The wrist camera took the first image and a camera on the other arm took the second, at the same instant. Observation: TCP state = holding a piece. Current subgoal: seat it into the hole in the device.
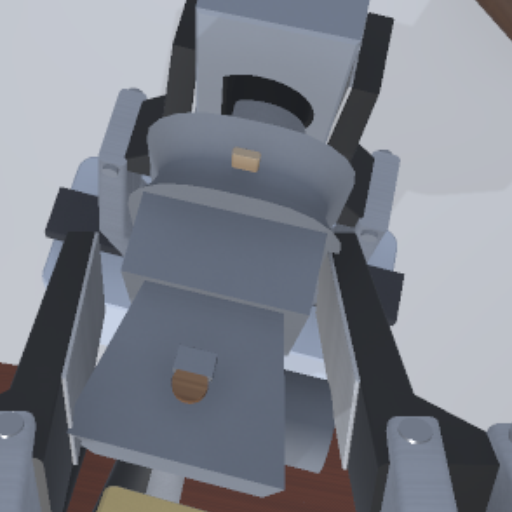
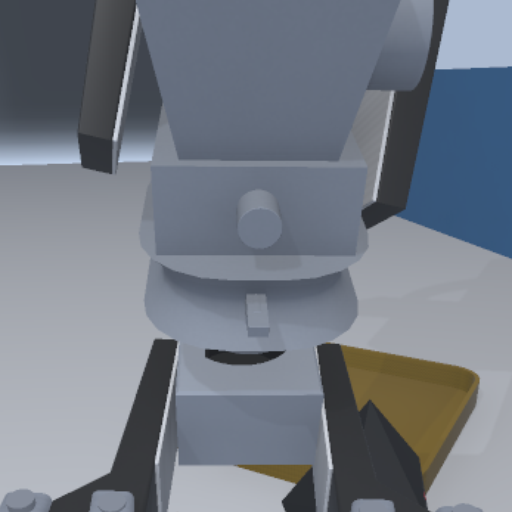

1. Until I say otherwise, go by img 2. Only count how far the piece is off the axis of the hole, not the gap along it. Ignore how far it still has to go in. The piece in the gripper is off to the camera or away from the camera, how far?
To the camera, 2.1 mm.
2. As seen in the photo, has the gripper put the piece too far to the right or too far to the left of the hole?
It has put it too far to the right.
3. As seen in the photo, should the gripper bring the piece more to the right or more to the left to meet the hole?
It should bring it more to the left.
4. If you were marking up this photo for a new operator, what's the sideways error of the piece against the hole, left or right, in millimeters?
Right, 1.6 mm
